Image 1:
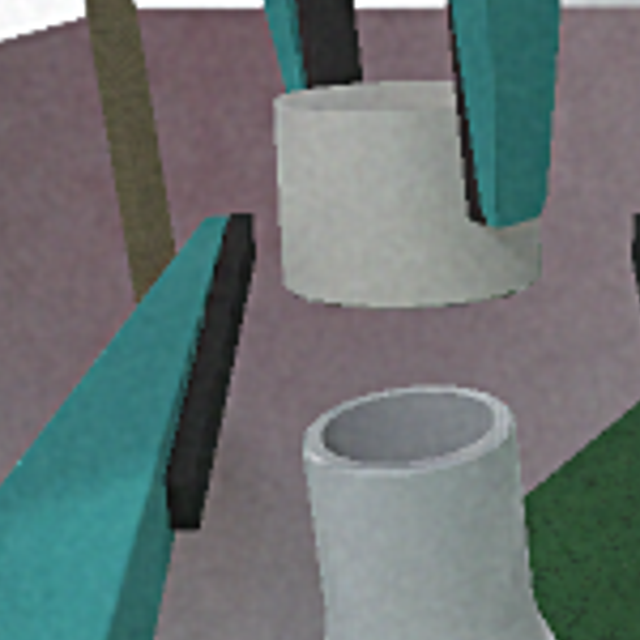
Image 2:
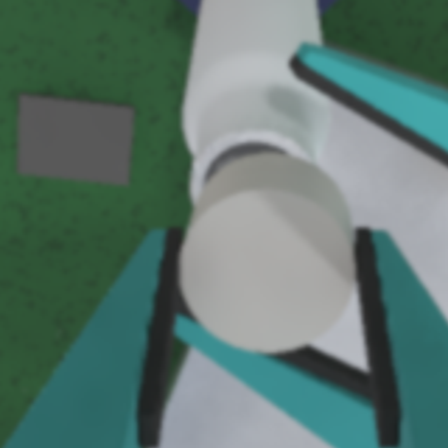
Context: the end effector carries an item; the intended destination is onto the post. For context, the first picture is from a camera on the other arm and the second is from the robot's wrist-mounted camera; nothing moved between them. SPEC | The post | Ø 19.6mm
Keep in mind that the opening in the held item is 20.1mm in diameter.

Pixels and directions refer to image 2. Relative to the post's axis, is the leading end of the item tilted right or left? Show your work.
Leading end at [271, 229]
10 mm back along its center line: [268, 255]
If it were straight, that would be at [271, 263]
The difference has a component of 3.1 px left
At about 7.49 px/mm, that's 3.1 / 7.49 = 0.4 mm
Its back end leans asin(0.4 / 10) = 2° that way, so its leading end points right
Answer: right

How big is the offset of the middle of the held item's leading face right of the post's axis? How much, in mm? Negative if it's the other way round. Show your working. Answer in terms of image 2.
Leading end at [271, 229], post at [254, 190]
Gap along the axis ≈ 14.6 mm
Pushed straight on, it lands at [271, 185]
Its miss has a component of 16.9 px right
Scale that way ≈ 6.57 px/mm
Offset = 16.9 / 6.57 = 2.6 mm
Answer: 2.6

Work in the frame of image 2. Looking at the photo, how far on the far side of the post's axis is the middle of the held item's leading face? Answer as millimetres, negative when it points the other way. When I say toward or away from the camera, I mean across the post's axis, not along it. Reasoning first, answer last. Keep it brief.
Image 2: leading end at [271, 229], post at [254, 190]
Image 1: leading end at [412, 279], post at [407, 425]
Let g be the gap along the axis, d the offset away from image 2's camera, and s the offset to the right in image 2
s ≈ 2.6 mm
In image 2 it looks 5.4 mm out along the axis: 0.43 g + 0.9 d - 0.02 s = 5.4
In image 1 it looks 12.7 mm out along the axis: 0.92 g - 0.19 d - 0.34 s = 12.7
Solving: g = 14.6 mm, d = -0.9 mm
Answer: -0.9

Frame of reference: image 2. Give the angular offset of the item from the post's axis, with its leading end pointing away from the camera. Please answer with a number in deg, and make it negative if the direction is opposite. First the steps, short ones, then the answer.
If it were straight, the item would be seen about 27° from end-on
It's seen about 21° from end-on
Its back end leans 27 - 21 = 6° towards the camera, so its leading end points away from the camera
Answer: 6
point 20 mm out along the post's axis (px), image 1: [382, 217]
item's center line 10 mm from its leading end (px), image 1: [408, 166]
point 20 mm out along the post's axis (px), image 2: [253, 252]
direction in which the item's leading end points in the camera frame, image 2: [0.04, -0.37, 0.93]
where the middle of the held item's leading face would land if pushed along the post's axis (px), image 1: [430, 431]

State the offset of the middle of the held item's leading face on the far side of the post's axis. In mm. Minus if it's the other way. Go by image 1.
-1.8

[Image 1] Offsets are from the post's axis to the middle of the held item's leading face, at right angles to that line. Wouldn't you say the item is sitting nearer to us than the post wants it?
Yes

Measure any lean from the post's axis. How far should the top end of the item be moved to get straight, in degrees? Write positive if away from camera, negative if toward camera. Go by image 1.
-5°

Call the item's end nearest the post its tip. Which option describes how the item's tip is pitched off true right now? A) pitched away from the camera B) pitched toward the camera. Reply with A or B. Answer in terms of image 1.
B
